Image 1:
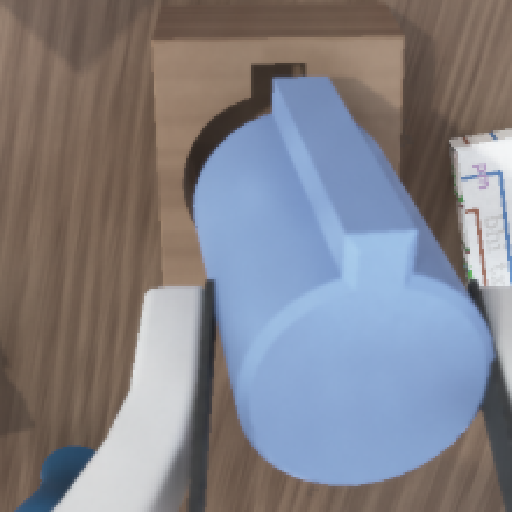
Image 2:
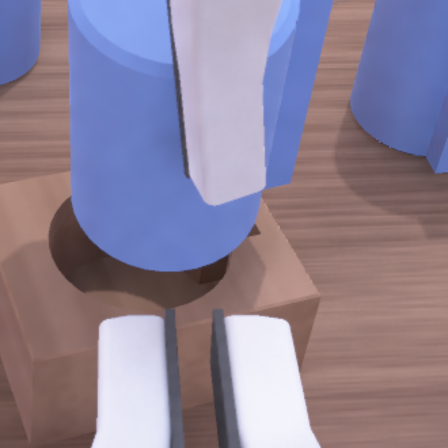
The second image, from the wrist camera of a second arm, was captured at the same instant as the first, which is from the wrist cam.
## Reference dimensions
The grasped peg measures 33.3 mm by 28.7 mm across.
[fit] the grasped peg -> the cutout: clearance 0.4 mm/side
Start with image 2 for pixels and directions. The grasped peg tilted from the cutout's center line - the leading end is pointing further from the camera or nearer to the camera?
Further
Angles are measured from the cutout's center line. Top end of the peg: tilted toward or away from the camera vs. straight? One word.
toward
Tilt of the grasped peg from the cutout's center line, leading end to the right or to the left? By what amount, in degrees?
Right, 1°
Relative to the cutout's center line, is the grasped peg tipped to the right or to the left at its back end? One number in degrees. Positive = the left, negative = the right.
1
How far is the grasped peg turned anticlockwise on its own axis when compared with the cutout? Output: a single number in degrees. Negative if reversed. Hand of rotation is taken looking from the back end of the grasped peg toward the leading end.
-2
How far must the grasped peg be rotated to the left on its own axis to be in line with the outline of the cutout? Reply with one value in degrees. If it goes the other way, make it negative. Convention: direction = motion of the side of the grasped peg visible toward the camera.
-2
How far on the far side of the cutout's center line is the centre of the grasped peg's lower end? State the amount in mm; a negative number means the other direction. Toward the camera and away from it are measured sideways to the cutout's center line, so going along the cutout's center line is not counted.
0
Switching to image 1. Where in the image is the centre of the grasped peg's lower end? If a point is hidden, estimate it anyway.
(292, 197)
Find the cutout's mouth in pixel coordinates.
(278, 184)
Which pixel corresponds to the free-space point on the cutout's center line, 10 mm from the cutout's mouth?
(281, 211)
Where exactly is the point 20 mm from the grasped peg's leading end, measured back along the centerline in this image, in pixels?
(322, 271)
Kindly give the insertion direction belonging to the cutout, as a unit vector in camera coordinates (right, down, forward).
[-0.03, -0.36, 0.93]
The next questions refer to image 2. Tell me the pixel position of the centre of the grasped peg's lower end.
(164, 196)
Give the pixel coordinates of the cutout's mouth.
(140, 239)
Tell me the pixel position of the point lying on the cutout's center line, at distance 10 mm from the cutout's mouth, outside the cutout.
(145, 194)
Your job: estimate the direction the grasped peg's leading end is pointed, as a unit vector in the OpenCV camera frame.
[-0.02, 0.60, 0.80]
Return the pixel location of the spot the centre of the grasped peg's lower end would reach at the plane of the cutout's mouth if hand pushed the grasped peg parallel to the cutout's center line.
(158, 243)
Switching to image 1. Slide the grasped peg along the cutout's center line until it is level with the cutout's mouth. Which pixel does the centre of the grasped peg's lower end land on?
(289, 169)
